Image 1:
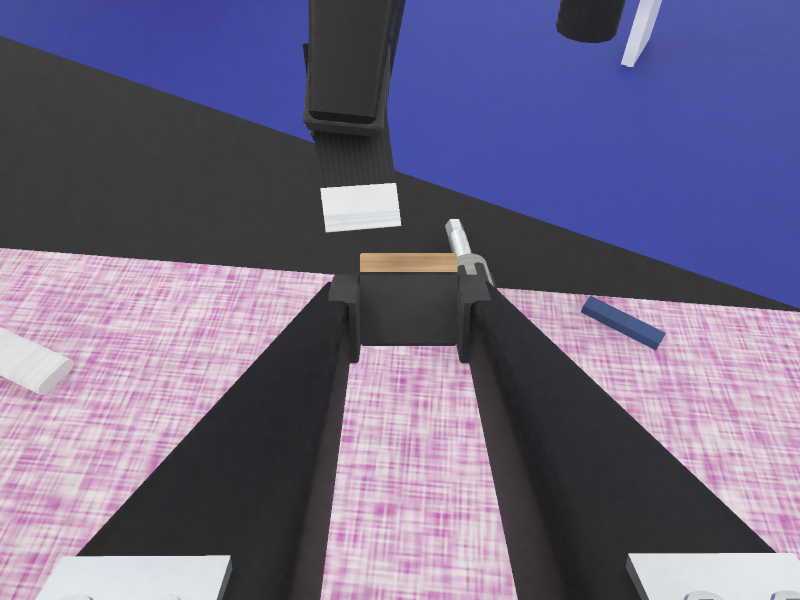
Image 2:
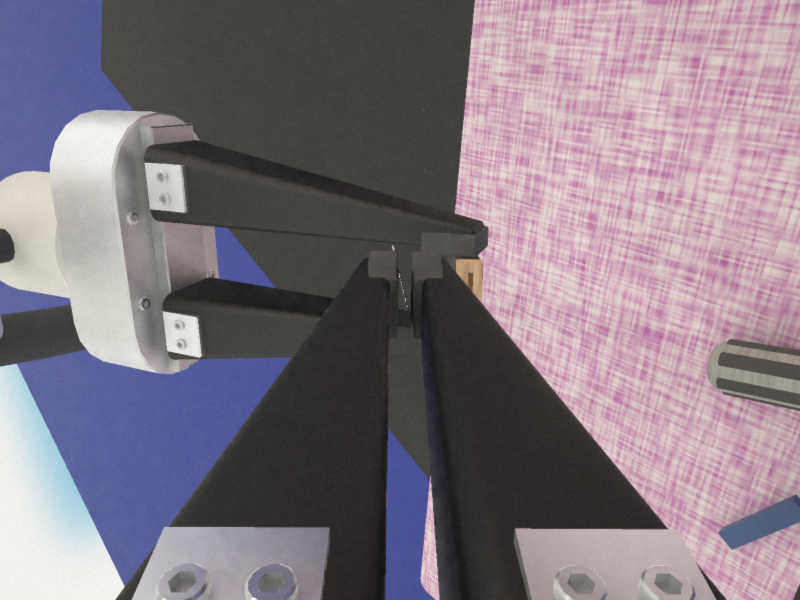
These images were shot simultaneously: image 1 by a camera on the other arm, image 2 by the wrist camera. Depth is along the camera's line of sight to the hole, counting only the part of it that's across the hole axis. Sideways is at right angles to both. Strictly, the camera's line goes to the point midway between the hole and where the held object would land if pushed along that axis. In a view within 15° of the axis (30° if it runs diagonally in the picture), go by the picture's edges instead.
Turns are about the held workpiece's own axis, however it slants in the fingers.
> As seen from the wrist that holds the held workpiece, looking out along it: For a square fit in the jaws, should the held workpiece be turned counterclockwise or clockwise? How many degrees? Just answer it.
15° clockwise
